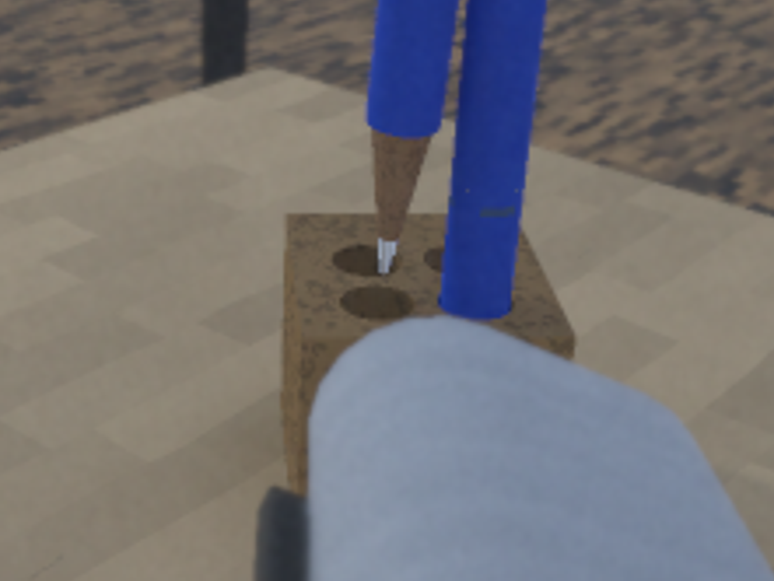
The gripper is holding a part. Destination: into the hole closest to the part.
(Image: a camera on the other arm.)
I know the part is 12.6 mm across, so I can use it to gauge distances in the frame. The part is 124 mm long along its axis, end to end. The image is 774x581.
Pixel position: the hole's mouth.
[377, 302]
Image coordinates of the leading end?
[383, 272]
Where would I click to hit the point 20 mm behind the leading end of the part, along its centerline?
[396, 168]
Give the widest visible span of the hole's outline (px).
77 px
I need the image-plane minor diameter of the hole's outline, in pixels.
35 px
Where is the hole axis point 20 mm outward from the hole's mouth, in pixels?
[384, 197]
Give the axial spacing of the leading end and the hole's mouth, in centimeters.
0.5 cm
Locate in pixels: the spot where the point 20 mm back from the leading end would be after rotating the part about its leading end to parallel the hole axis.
[390, 165]
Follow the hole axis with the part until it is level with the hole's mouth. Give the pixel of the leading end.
[381, 298]
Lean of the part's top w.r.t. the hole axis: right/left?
right
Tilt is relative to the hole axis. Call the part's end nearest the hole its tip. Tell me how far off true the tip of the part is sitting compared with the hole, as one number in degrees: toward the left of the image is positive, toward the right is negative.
3°
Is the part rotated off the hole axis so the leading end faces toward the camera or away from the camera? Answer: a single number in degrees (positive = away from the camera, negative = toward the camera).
4
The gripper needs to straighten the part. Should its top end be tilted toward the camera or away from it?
away
